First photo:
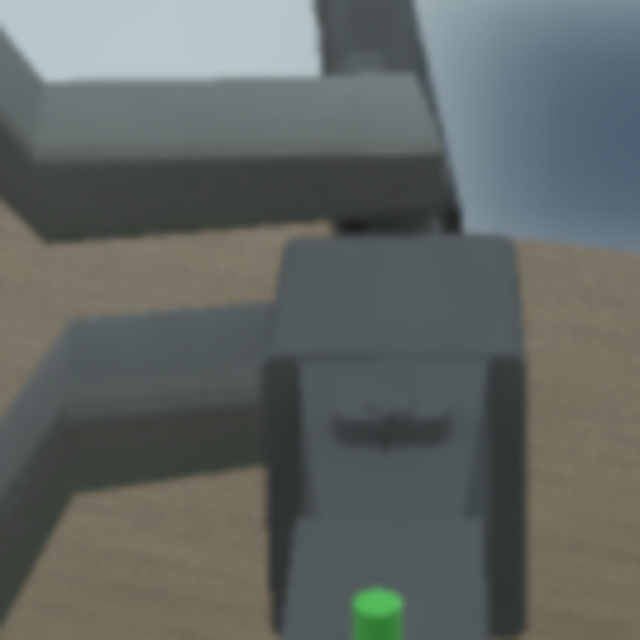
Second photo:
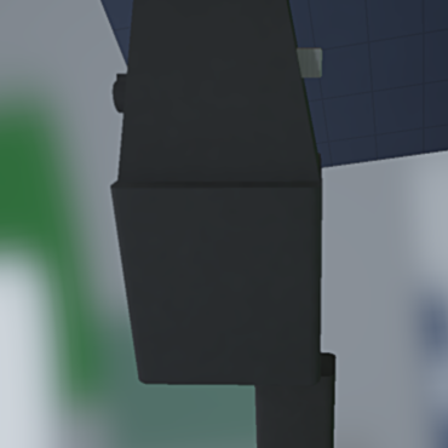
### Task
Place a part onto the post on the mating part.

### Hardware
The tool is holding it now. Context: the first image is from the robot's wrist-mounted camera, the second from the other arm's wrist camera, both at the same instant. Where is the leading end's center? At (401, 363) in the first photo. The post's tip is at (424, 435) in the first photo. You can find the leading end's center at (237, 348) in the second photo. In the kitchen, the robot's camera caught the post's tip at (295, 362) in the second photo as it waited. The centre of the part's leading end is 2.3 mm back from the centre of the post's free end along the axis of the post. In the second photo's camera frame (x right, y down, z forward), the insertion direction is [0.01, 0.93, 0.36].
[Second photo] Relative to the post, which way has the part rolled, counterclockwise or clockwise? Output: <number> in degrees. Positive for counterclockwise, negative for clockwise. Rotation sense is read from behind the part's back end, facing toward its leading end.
+3.5

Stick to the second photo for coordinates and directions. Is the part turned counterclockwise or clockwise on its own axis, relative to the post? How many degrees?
counterclockwise, 3.5°
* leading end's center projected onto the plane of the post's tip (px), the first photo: (399, 348)
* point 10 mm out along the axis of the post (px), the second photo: (295, 270)
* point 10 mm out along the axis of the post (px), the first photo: (435, 511)
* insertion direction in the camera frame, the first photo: [-0.02, -0.33, 0.94]

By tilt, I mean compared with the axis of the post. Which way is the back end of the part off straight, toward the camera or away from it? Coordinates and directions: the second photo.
Toward the camera, by 3.8°.

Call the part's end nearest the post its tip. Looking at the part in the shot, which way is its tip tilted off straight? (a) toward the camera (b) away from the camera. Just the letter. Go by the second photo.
b
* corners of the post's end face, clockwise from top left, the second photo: (260, 349), (336, 352), (335, 377), (252, 373)
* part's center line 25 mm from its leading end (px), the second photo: (220, 79)
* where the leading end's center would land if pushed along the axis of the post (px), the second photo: (237, 368)
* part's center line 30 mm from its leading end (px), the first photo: (392, 619)

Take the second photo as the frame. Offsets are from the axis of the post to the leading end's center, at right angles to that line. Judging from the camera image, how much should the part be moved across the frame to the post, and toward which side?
5.9 mm toward the right

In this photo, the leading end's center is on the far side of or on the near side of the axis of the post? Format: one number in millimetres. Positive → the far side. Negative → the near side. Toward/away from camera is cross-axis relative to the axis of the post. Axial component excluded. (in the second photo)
-1.0

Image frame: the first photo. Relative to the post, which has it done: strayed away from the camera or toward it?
toward

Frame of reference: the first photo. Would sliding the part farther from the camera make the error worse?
No
